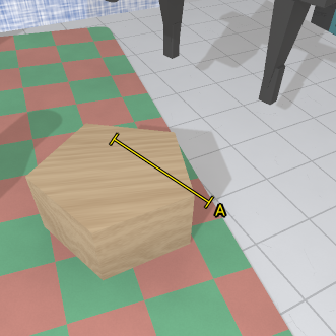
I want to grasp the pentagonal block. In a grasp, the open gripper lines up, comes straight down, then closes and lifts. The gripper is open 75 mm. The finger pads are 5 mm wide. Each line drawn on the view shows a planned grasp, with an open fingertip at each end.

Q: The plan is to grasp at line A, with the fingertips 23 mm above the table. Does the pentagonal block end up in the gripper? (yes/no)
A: no
